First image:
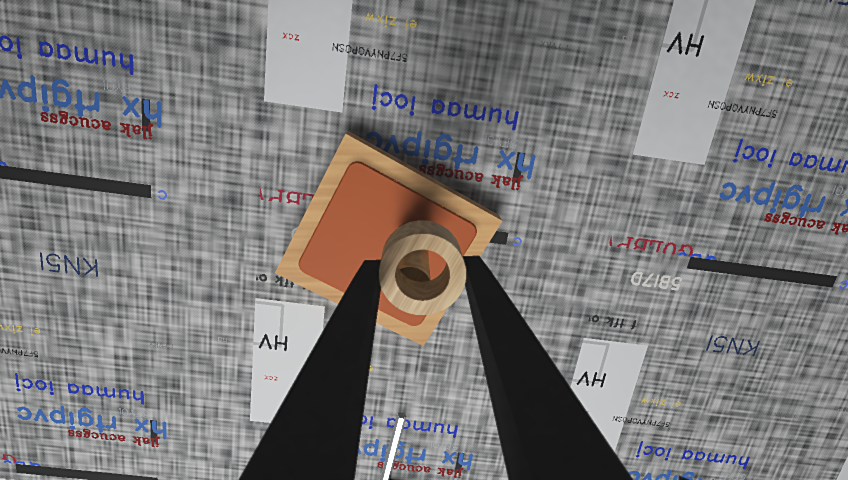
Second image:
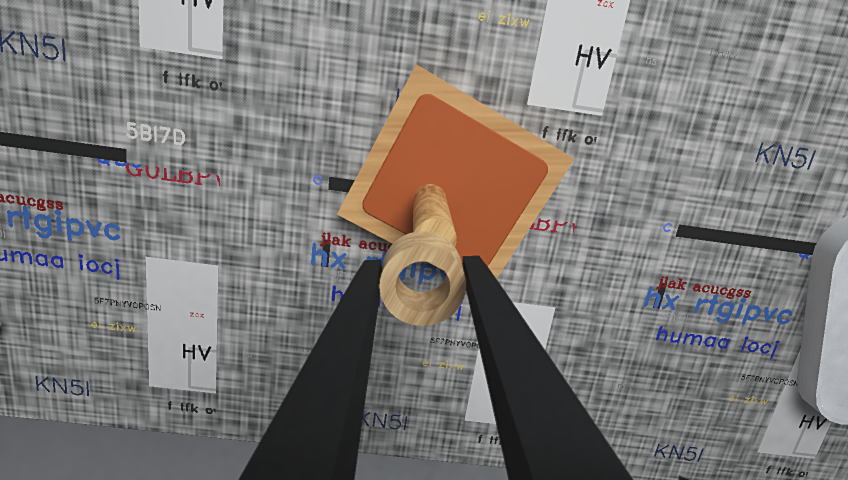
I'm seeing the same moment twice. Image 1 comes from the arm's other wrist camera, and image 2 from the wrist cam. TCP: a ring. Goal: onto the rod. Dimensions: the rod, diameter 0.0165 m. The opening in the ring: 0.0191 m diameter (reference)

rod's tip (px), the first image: (409, 286)
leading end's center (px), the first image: (421, 258)
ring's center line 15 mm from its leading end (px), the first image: (422, 273)
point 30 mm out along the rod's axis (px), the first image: (408, 322)
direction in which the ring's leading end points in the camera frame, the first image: [-0.02, -0.30, 0.95]
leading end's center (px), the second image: (422, 269)
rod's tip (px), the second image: (434, 239)
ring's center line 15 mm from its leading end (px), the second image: (422, 284)
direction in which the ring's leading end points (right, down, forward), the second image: [-0.02, -0.30, 0.95]
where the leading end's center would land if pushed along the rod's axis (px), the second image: (422, 268)
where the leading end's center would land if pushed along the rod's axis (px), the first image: (421, 258)

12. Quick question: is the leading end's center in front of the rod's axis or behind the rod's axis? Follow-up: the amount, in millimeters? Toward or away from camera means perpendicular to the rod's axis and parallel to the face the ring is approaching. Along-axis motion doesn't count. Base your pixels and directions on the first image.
in front, 12 mm

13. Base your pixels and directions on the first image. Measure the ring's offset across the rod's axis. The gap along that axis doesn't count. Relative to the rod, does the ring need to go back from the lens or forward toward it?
Back from the lens, 12 mm.

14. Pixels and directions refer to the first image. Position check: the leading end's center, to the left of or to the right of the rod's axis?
right

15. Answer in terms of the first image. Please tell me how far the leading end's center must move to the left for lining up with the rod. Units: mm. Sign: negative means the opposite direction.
5
